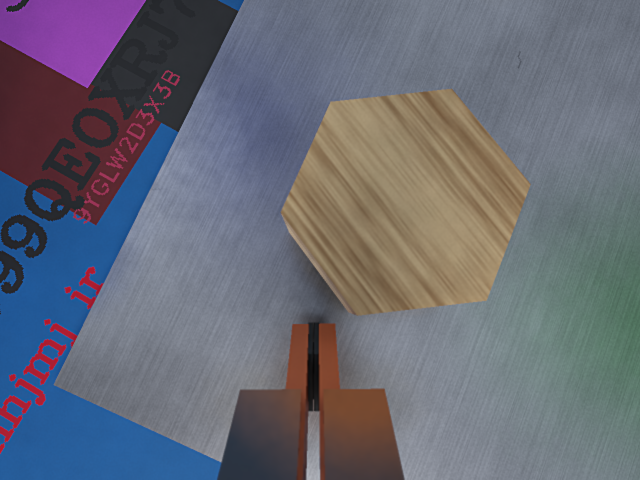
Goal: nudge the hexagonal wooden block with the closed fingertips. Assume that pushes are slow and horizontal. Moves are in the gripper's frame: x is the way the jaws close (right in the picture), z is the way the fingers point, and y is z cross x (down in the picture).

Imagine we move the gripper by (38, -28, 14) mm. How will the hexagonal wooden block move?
It slides, and turns counterclockwise by about 30° (seen from above).
